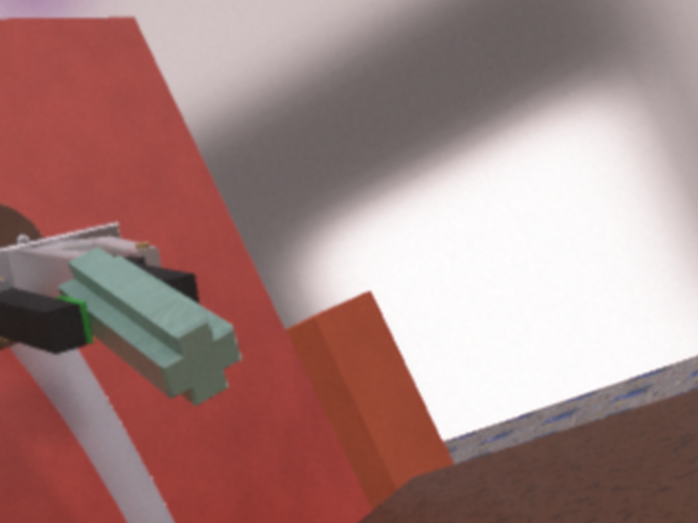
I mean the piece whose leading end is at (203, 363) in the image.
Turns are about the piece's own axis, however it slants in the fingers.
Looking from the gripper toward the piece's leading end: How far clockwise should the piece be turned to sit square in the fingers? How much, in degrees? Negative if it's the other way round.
-14
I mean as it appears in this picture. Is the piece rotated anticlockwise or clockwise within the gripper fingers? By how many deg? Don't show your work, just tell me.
14° anticlockwise
